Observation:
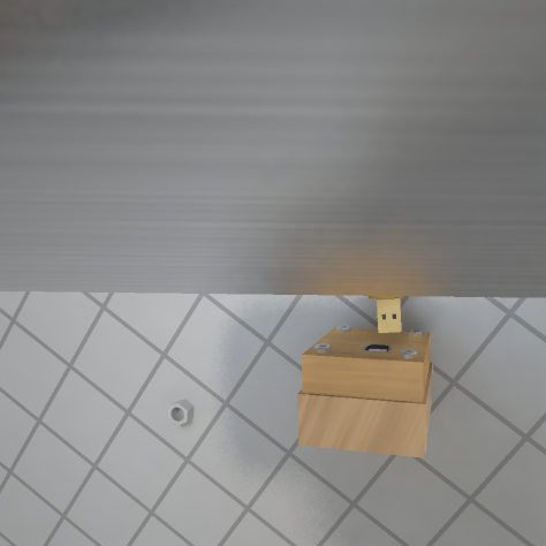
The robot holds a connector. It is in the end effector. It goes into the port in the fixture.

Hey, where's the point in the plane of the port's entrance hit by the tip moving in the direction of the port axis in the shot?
(389, 349)

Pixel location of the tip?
(389, 332)

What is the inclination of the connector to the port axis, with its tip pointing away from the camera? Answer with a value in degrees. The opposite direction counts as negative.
-8

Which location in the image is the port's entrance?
(377, 347)

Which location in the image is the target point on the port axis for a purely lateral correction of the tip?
(378, 331)

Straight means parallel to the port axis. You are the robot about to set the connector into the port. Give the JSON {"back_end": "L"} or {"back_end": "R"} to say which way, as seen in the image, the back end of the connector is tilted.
{"back_end": "L"}

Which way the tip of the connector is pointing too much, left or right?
It points too much to the right.

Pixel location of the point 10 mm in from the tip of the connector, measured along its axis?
(388, 303)

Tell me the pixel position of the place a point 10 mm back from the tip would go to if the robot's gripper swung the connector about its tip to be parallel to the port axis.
(390, 304)

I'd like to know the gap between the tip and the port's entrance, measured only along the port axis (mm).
6.2 mm
